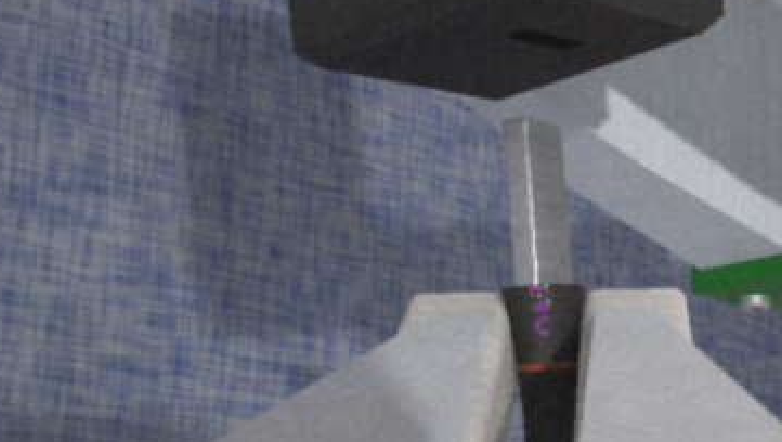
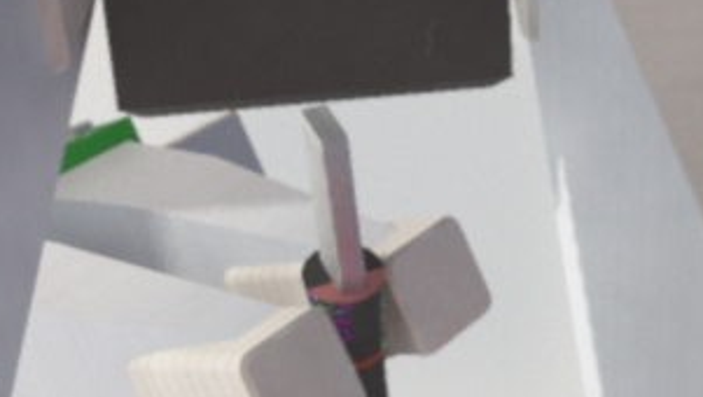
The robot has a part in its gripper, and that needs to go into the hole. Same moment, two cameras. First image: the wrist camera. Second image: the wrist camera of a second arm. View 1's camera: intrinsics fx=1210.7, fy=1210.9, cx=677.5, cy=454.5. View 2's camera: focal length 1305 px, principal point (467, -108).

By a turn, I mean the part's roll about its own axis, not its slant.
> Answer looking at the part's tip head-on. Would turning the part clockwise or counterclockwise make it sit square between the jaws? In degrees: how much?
24.5 degrees counterclockwise
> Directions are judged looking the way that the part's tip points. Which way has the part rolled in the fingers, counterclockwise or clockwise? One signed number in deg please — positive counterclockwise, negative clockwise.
+24.5
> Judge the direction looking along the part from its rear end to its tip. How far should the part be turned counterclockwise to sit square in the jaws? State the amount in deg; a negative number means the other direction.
-24.5
